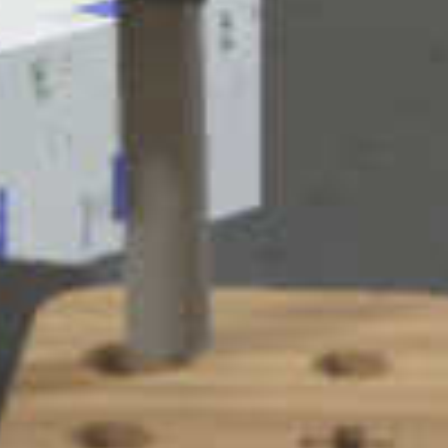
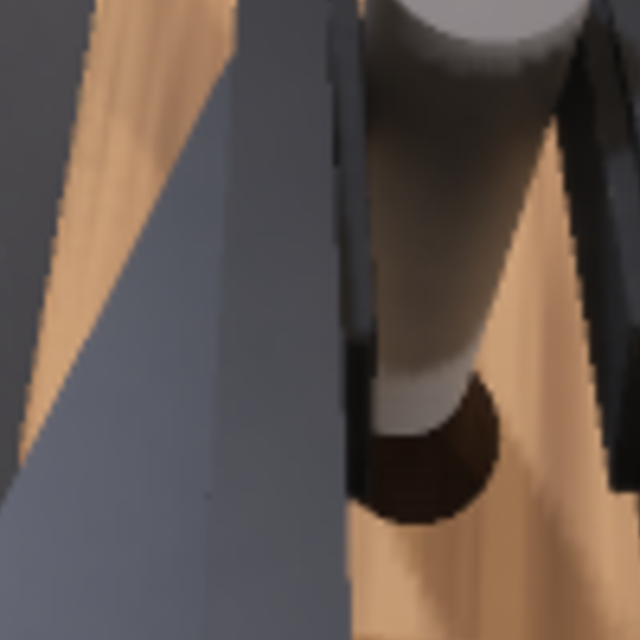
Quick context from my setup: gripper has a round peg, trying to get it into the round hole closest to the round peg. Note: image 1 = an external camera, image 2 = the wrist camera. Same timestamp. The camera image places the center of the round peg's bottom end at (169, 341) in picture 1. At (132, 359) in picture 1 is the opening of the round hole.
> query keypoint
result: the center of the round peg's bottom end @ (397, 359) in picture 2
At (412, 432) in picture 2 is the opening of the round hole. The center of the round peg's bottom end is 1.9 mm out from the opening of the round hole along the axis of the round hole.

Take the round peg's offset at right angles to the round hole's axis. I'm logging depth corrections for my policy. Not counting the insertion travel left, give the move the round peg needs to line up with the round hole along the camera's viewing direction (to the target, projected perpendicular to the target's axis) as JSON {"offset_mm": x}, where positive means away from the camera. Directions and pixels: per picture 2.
{"offset_mm": -4}
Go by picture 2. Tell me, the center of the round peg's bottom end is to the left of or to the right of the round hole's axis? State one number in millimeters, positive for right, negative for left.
-2
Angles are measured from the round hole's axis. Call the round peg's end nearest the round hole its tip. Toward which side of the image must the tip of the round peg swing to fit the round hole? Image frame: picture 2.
Right
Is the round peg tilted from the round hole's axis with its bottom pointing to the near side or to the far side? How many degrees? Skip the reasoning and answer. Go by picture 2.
1.3° to the far side
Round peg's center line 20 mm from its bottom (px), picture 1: (164, 189)
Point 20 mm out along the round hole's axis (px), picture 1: (132, 205)
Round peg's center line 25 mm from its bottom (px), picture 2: (422, 244)
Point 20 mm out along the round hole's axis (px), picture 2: (424, 342)
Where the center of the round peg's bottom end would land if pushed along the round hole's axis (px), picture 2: (397, 368)
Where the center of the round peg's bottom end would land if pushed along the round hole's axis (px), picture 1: (169, 356)
